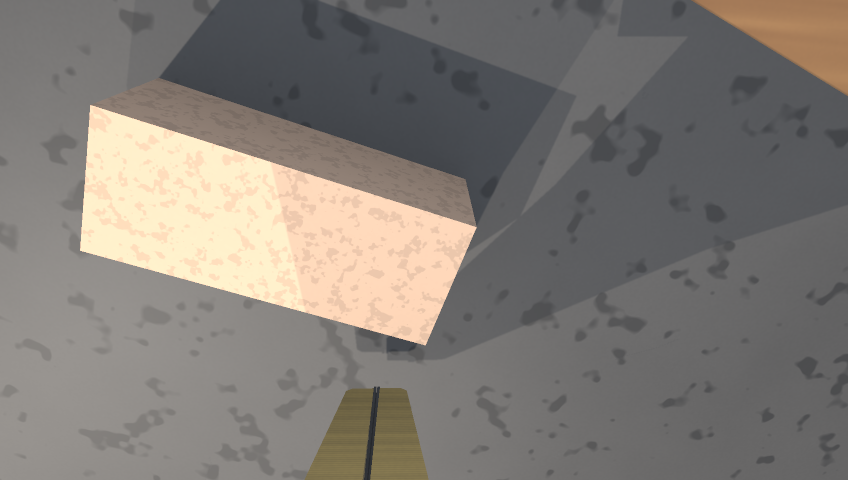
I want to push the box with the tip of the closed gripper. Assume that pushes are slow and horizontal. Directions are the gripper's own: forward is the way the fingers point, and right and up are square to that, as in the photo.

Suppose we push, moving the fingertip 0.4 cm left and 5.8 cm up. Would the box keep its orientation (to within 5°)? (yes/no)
no
